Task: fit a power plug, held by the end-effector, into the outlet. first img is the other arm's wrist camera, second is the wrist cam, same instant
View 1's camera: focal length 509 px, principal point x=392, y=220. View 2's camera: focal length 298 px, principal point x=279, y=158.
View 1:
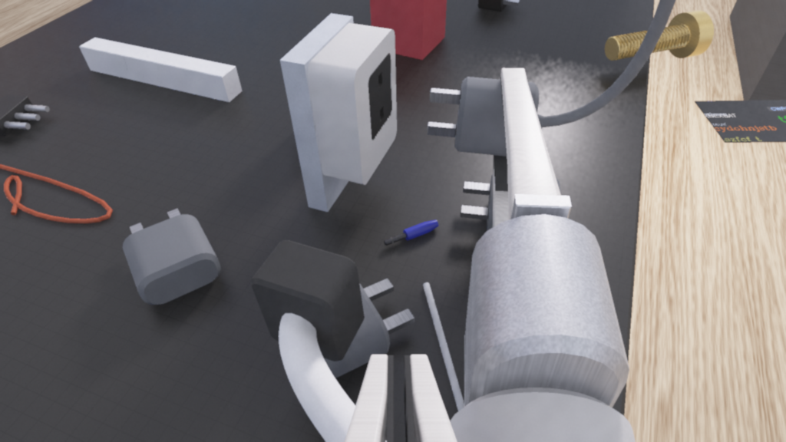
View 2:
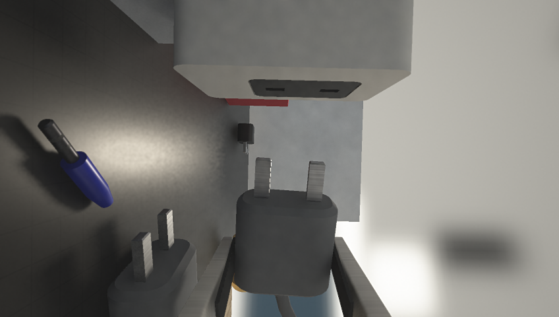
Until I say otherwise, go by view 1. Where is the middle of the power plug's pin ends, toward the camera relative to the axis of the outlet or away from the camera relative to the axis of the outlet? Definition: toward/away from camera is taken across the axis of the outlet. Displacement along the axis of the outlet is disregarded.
Away
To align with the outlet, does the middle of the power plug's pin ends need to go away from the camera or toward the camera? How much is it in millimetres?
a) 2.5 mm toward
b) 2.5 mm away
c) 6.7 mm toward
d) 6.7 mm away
a
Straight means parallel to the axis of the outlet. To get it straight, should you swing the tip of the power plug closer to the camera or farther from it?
farther
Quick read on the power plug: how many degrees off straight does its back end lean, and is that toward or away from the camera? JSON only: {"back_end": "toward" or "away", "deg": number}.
{"back_end": "away", "deg": 12.4}
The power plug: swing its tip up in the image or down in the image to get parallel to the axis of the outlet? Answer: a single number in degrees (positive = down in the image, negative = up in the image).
-5.3
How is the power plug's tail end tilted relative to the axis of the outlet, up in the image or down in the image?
Up
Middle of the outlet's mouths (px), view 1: x=381, y=97
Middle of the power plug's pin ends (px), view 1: x=428, y=112
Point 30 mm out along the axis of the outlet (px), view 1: x=431, y=106
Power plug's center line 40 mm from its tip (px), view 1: x=500, y=118
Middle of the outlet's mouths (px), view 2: x=302, y=90
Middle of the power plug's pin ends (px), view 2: x=290, y=160
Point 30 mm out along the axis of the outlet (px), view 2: x=300, y=164
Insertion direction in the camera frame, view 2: [0.03, -1.00, -0.02]
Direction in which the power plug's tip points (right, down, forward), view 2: [0.07, -0.97, -0.25]
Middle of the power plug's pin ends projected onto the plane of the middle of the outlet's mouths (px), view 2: x=292, y=90
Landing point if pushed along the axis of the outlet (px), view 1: x=381, y=103
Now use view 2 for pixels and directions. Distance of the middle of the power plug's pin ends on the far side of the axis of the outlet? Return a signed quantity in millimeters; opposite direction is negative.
0.1
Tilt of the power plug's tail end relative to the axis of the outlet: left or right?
Left
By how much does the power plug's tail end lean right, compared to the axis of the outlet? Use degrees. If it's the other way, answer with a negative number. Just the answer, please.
-3.1
